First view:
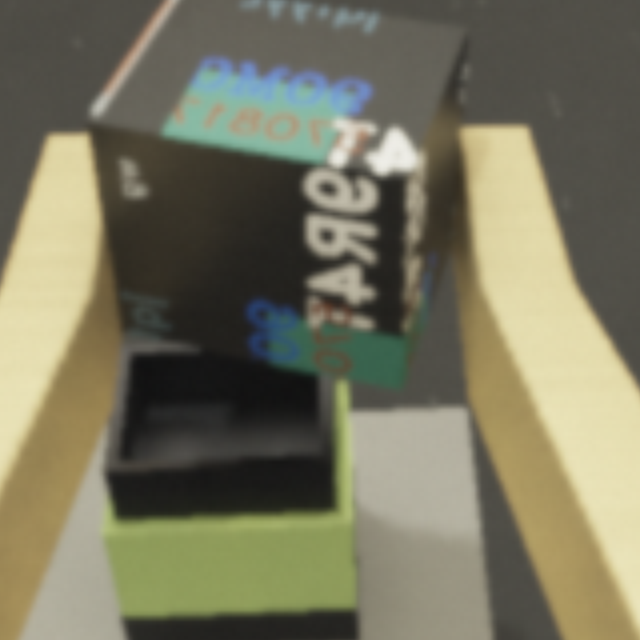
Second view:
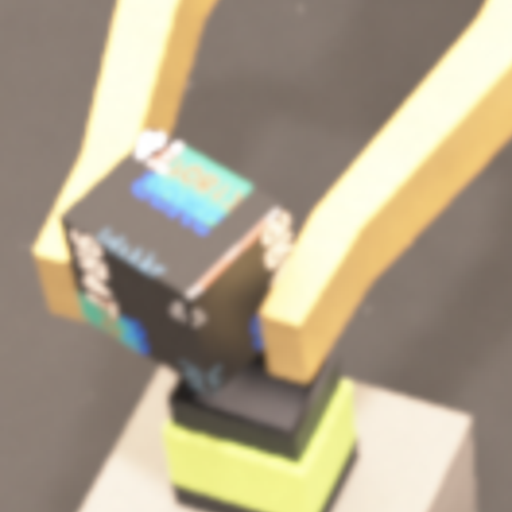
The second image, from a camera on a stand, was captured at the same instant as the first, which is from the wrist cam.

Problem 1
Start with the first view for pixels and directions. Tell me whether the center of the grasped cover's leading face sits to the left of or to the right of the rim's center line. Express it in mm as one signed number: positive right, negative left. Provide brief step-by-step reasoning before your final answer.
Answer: Leading end at (292, 283), rim at (221, 400)
Gap along the axis ≈ 19.0 mm
Pushed straight on, it lands at (301, 387)
Its miss has a component of 80.4 px right
Scale that way ≈ 7.53 px/mm
Offset = 80.4 / 7.53 = 10.7 mm
Answer: +10.7
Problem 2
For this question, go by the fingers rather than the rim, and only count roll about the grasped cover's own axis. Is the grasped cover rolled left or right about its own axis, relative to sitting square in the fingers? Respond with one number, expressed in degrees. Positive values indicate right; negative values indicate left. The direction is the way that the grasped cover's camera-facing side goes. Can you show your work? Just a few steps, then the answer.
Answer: Across its leading end, its midline runs from (158, 258) to (430, 310)
Square in the fingers, that would run from (149, 286) to (434, 281)
So it's rolled about 17° left
Answer: -17
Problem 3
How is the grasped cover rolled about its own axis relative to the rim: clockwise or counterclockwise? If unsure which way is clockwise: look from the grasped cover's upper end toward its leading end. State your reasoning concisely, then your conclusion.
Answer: Across its leading end, its midline runs from (158, 258) to (430, 310)
Matched to the rim, that would run from (149, 286) to (434, 281)
So it's rolled about 17° clockwise
Answer: Clockwise
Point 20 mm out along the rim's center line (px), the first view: (206, 291)
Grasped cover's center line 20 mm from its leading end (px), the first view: (287, 158)
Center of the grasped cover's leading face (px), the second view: (193, 313)
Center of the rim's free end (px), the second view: (252, 377)
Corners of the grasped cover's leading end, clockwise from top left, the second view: (83, 318), (174, 232), (303, 309), (213, 398)
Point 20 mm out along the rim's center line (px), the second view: (243, 318)
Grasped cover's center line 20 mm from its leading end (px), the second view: (179, 250)
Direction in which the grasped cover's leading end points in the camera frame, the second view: [0.06, 0.56, 0.82]
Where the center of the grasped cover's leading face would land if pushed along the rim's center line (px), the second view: (203, 369)
